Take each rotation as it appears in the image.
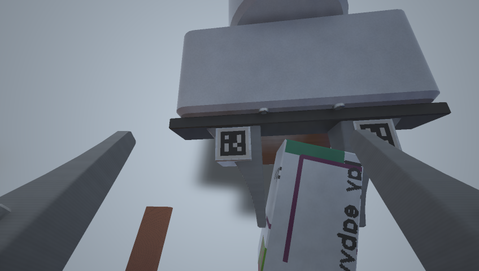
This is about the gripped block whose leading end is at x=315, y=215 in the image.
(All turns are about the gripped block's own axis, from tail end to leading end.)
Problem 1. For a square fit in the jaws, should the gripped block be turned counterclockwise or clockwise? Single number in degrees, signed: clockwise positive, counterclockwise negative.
-15
